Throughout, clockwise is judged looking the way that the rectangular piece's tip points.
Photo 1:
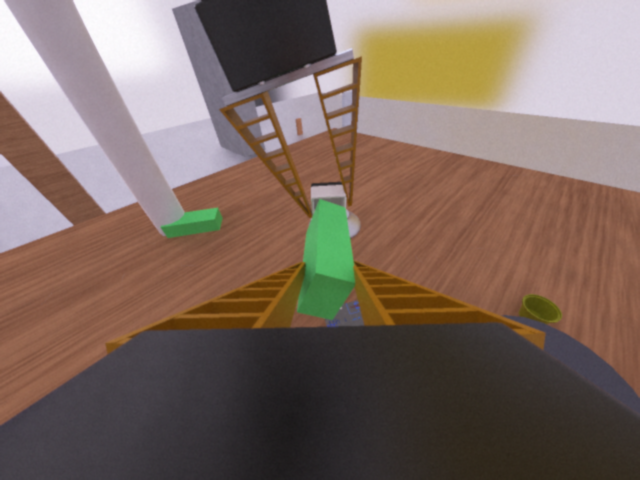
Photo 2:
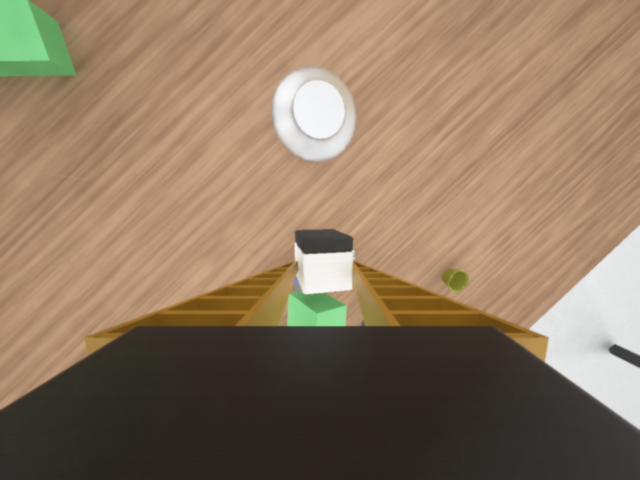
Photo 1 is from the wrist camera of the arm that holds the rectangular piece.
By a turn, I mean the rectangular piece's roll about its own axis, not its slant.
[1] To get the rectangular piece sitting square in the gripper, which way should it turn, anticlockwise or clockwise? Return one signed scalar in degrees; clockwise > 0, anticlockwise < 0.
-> -22
